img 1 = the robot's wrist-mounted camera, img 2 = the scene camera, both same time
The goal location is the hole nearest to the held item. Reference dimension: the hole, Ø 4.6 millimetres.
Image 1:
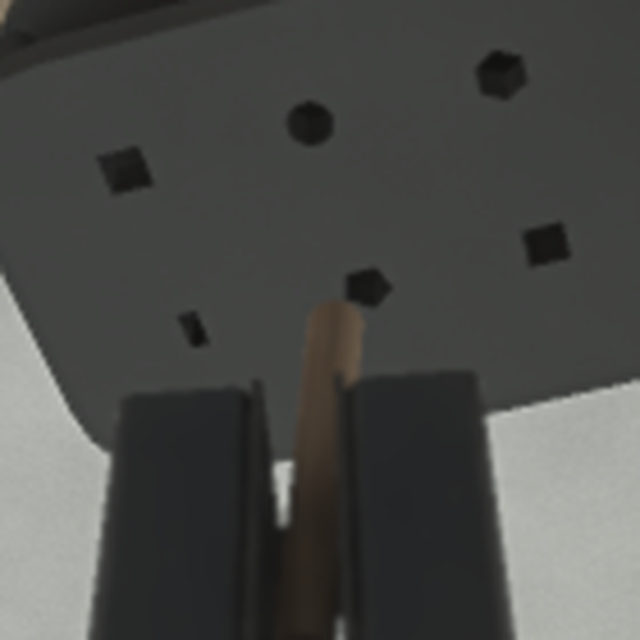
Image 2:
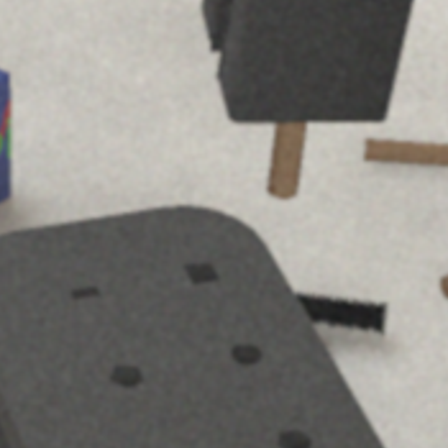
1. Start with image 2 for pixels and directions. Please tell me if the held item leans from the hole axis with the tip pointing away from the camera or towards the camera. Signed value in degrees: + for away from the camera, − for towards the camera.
-2
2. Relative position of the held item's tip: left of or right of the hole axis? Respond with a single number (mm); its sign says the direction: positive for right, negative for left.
1.1
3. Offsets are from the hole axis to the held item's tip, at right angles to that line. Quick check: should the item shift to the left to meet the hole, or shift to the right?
It should shift to the left.
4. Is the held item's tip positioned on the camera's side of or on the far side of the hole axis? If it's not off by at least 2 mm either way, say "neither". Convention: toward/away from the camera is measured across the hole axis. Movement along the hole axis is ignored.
Camera's side
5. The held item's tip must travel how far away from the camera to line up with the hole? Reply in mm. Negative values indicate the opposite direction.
2.8
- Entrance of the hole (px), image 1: (310, 123)
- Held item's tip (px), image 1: (335, 322)
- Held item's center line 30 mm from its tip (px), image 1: (311, 572)
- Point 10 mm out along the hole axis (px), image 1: (307, 176)
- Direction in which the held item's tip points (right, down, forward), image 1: [0.00, -0.68, 0.73]
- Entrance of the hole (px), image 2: (246, 354)
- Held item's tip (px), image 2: (282, 189)
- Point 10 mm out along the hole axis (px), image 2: (254, 304)
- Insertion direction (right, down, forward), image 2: [-0.07, 0.76, 0.64]
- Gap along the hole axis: 34.5 mm
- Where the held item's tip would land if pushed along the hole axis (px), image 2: (251, 368)
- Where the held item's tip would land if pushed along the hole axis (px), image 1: (342, 119)
